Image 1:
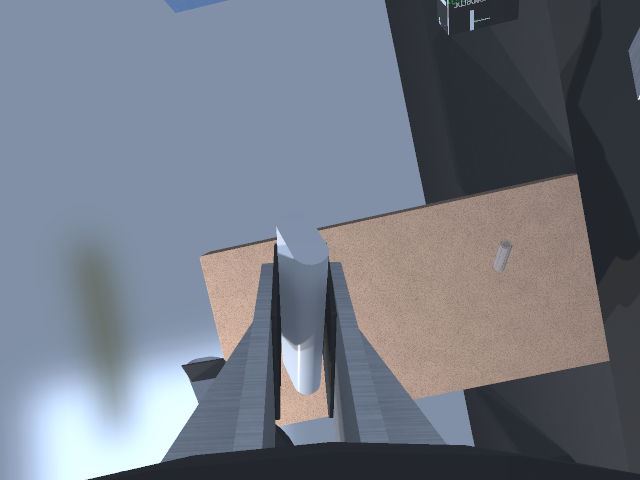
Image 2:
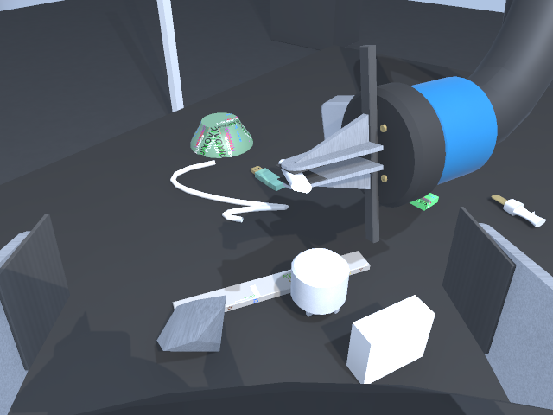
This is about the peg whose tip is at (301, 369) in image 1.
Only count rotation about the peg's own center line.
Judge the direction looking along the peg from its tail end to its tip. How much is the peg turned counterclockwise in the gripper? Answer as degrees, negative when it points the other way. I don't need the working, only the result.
+22
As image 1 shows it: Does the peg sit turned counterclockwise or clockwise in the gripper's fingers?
Counterclockwise
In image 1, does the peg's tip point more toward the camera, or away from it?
Away
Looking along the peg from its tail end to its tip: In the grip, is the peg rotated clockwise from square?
No
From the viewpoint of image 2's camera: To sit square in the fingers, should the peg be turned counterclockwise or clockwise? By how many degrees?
Counterclockwise, 22°
